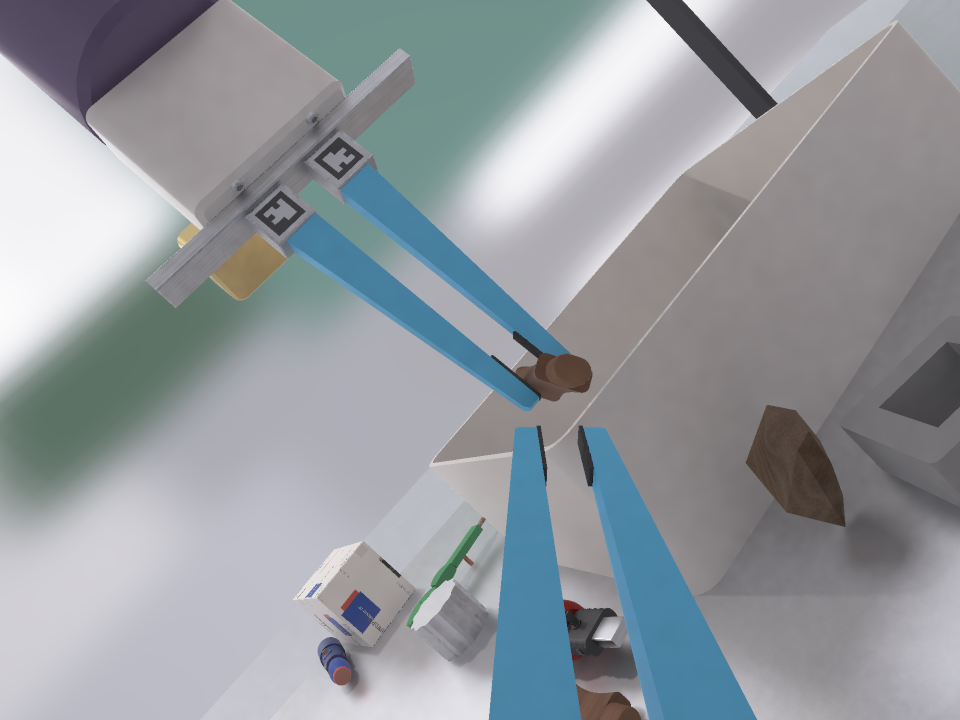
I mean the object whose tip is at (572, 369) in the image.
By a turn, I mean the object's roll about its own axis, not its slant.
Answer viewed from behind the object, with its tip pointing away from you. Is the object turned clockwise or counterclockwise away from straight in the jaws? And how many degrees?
clockwise, 26°

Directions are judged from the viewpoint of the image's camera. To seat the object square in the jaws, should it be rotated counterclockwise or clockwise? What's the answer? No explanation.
clockwise

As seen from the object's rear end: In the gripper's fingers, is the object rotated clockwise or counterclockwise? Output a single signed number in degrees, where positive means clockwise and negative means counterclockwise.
26

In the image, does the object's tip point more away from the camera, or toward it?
toward
